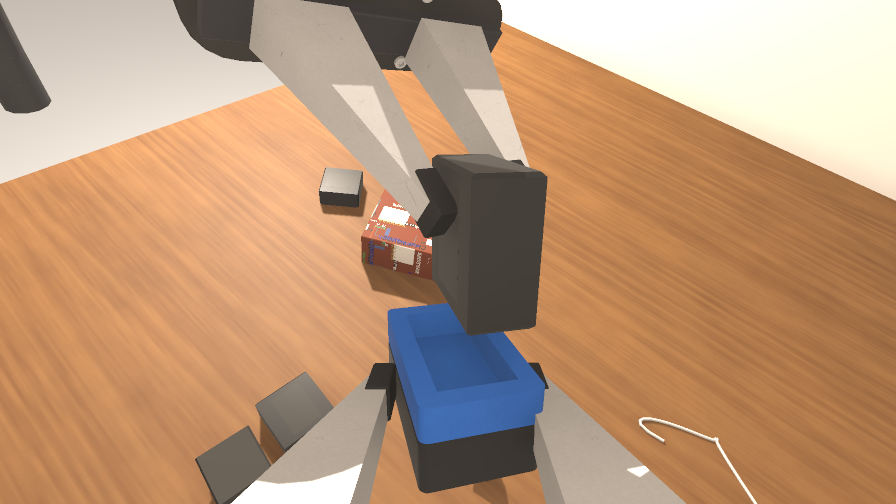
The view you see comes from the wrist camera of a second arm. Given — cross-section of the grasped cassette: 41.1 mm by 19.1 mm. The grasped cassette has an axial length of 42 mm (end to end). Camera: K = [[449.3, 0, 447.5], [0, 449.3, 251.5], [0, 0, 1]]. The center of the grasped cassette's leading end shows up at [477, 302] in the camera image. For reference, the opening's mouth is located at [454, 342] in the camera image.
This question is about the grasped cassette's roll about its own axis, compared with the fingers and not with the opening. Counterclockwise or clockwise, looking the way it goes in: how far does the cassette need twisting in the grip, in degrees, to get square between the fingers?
counterclockwise, 24 degrees
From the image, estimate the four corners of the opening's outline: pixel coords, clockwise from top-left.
[405, 314], [467, 308], [518, 379], [437, 391]
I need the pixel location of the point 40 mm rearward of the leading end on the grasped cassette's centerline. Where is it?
[482, 169]
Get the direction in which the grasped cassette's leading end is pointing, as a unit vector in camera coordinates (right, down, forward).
[-0.01, 0.95, 0.32]
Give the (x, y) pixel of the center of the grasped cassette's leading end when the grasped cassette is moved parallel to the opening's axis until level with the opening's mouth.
[476, 333]
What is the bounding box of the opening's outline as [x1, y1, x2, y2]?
[405, 308, 518, 391]
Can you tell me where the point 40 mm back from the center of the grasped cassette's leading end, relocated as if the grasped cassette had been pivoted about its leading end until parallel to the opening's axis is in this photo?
[482, 169]
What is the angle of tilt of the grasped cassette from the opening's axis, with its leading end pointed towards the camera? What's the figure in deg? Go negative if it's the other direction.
0
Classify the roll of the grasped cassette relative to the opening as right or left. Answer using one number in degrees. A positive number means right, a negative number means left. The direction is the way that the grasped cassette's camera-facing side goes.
-1
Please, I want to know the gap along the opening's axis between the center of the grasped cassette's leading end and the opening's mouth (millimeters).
10.7 mm
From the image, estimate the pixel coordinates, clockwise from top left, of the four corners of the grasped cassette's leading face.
[436, 281], [483, 276], [529, 328], [469, 335]
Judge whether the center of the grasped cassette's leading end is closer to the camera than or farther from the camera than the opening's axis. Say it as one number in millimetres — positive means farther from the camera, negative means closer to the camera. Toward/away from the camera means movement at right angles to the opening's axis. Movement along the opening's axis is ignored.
6.2
